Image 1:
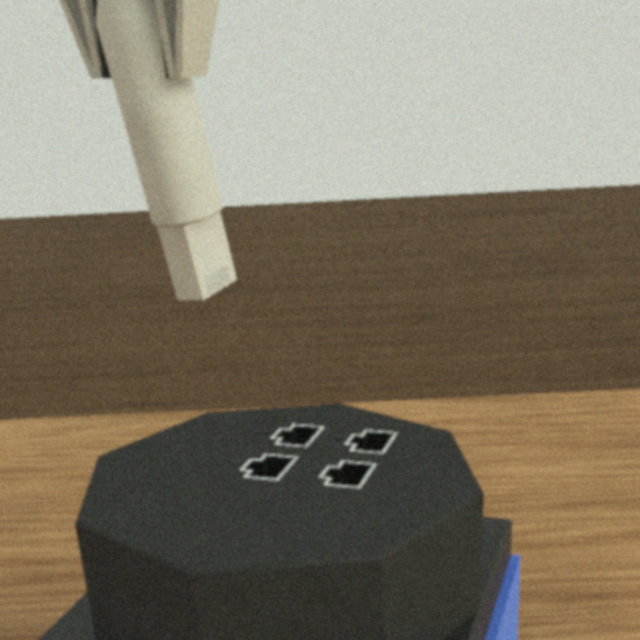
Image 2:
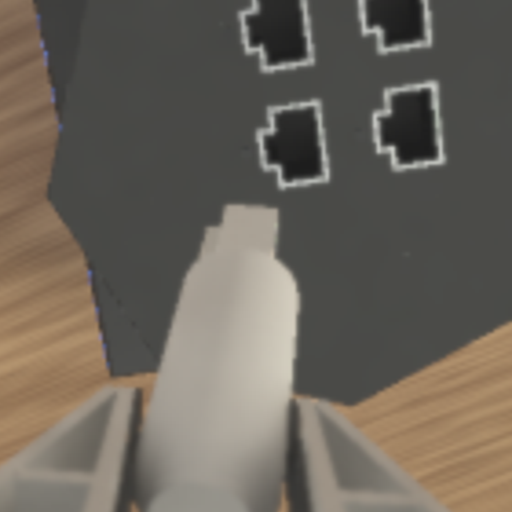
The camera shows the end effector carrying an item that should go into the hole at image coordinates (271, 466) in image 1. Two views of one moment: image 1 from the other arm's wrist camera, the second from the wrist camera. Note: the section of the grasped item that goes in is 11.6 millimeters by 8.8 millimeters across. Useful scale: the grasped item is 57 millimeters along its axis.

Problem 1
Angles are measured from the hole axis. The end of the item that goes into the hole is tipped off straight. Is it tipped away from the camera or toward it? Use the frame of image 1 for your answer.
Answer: away
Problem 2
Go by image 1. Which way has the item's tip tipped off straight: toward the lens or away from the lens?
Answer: Away from the lens, by 3.4°.
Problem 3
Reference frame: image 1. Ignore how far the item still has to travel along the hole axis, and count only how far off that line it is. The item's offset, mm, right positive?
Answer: -10 mm
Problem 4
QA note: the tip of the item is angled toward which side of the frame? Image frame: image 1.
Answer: Right
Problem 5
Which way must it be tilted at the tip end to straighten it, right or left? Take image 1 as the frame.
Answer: left
